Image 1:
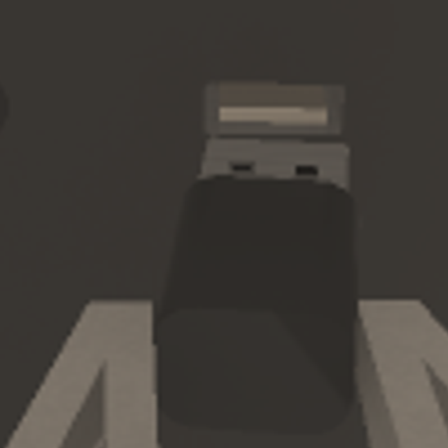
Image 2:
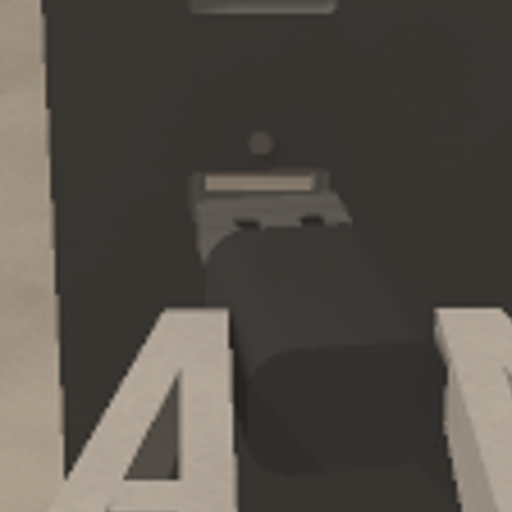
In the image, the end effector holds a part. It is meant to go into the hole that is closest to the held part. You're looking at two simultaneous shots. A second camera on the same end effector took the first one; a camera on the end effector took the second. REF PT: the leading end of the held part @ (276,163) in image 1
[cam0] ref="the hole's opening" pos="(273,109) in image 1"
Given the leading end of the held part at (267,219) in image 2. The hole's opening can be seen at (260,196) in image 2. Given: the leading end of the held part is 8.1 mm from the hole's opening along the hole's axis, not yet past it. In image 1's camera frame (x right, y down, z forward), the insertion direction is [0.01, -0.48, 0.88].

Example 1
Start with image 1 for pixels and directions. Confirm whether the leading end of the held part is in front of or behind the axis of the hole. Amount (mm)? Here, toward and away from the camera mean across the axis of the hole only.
behind, 1 mm
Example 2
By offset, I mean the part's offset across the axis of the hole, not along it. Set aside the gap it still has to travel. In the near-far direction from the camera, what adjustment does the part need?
Move it nearer the camera.
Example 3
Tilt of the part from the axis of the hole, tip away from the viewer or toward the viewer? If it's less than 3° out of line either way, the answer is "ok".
ok
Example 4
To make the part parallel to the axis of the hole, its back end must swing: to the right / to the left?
right
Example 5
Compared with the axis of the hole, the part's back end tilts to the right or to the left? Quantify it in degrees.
left, 6°
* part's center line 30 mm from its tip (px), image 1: (254,353)
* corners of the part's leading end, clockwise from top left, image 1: (207,135), (348,143), (345,190), (206,182)
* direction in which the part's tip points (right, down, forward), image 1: [0.10, -0.50, 0.86]
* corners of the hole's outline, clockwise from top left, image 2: (190,172), (329,169), (328,219), (190,222)
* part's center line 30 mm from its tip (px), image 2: (340,391)
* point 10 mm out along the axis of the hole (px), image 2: (268,245)
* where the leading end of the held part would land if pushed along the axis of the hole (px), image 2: (260,180)
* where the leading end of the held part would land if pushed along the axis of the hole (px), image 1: (273,124)
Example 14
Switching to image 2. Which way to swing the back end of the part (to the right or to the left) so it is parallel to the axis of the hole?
left
